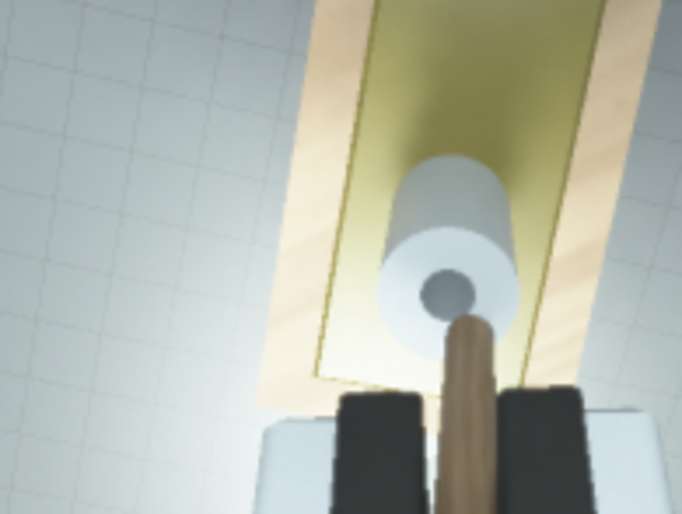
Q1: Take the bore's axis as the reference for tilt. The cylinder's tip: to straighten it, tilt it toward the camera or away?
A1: Away, by 1.8°.
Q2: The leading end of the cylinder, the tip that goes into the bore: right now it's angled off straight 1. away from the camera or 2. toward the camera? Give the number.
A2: 2
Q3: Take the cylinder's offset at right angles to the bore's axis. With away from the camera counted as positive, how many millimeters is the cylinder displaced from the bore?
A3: 4.6 mm
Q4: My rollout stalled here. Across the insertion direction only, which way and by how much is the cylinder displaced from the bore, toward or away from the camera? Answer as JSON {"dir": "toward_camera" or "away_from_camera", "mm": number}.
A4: {"dir": "away_from_camera", "mm": 4.6}
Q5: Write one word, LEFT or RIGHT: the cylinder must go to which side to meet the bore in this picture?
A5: LEFT
